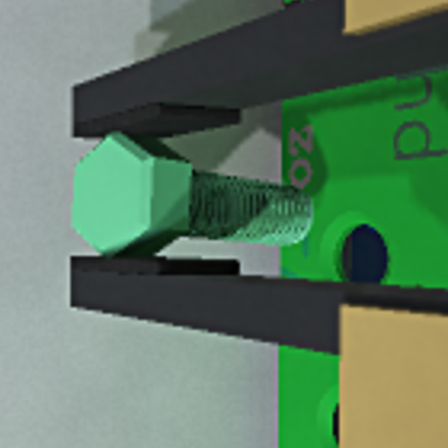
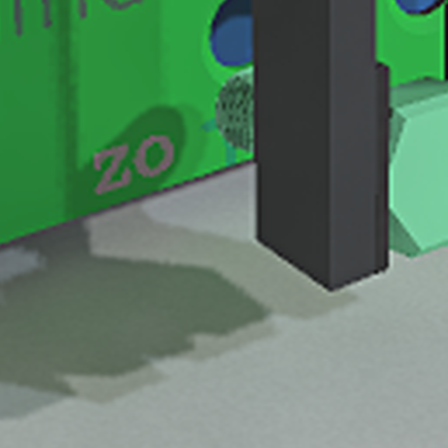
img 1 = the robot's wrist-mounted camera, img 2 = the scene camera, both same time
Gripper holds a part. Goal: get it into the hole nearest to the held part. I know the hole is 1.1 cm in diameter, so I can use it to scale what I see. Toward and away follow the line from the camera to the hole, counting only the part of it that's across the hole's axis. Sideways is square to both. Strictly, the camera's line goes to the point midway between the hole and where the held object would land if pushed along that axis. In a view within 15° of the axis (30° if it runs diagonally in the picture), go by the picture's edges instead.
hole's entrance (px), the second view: (254, 31)
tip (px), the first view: (288, 215)
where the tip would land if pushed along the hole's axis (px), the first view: (331, 216)
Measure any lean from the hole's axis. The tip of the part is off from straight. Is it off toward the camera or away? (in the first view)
away
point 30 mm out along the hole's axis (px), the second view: (408, 118)
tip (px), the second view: (250, 107)
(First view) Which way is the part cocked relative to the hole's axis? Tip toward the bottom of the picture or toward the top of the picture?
down
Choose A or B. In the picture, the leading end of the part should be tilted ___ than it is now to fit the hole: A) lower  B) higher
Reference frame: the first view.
B
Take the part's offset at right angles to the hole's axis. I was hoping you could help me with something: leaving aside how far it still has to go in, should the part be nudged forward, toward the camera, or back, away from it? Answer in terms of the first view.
forward
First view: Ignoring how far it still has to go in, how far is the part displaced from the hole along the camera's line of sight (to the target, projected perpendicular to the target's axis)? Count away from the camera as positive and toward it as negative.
+4.7 mm
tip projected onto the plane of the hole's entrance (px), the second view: (207, 81)
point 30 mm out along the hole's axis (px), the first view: (197, 259)
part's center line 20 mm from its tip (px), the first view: (203, 205)
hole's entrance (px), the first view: (353, 257)
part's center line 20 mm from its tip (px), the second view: (342, 139)
